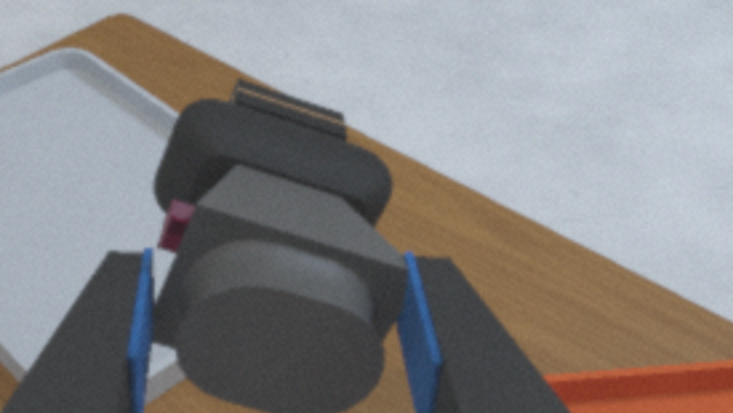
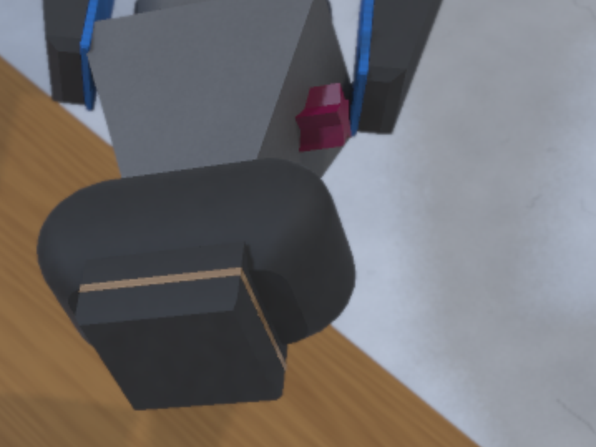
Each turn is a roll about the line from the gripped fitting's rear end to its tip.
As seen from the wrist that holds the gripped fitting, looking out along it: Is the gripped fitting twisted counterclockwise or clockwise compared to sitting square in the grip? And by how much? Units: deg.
Clockwise, 19.5°
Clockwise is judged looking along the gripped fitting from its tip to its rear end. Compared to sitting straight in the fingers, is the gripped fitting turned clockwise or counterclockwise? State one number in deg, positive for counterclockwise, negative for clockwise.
19.5
